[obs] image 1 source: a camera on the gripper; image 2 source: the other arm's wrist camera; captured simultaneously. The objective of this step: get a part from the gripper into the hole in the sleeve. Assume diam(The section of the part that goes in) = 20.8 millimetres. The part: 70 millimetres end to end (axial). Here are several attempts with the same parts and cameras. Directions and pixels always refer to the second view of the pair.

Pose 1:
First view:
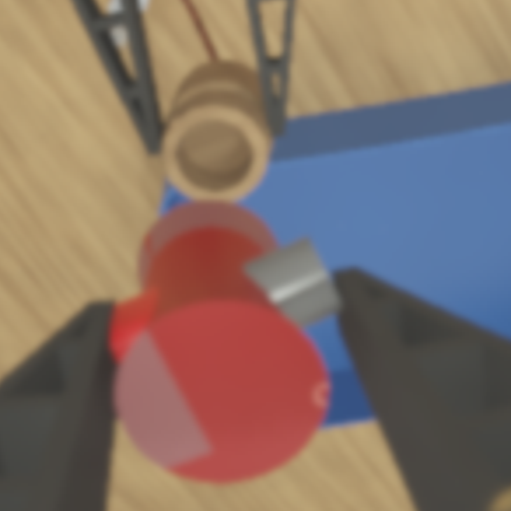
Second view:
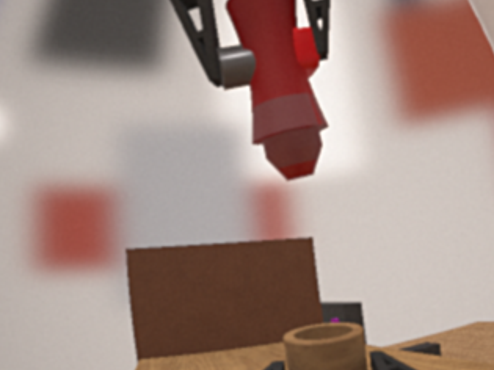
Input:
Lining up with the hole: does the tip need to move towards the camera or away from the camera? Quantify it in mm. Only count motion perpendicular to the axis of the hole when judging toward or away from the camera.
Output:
0 mm
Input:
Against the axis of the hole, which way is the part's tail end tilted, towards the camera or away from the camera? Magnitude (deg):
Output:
Towards, 8°
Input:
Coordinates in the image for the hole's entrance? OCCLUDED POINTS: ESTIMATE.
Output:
(323, 332)

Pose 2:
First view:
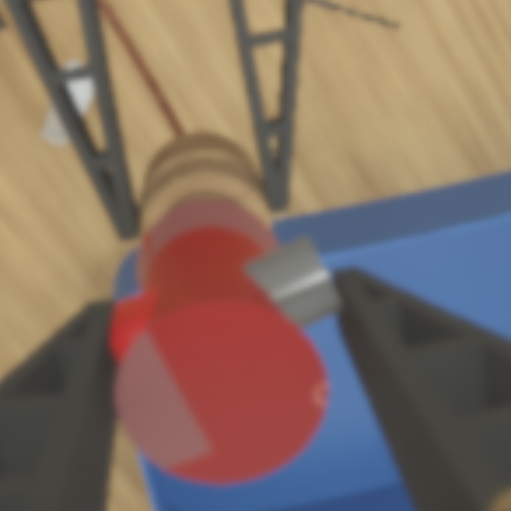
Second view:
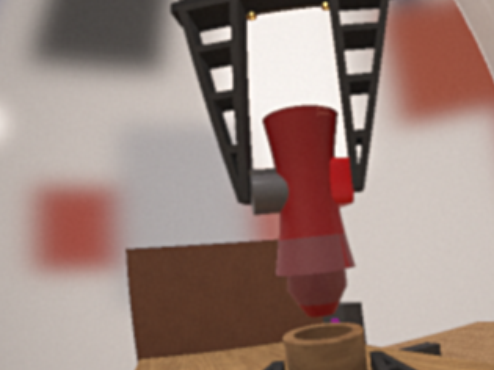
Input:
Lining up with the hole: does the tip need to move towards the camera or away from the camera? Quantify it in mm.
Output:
0 mm
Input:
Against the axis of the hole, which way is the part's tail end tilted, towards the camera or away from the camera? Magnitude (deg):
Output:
0°
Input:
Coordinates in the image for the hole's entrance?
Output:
(323, 332)

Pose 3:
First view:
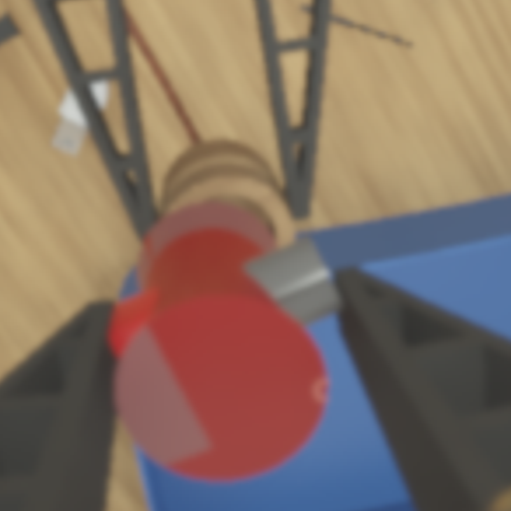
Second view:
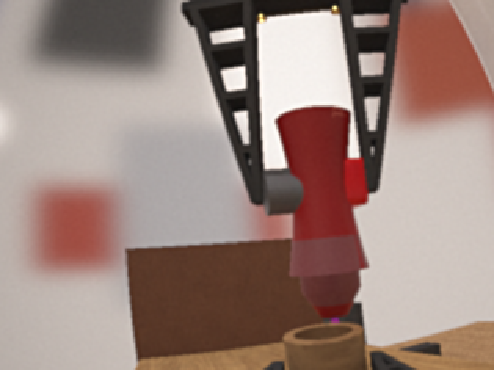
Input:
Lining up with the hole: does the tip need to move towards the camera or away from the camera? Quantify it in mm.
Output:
0 mm
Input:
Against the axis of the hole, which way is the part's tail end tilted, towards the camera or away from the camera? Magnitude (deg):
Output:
0°
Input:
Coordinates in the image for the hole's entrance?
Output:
(323, 332)
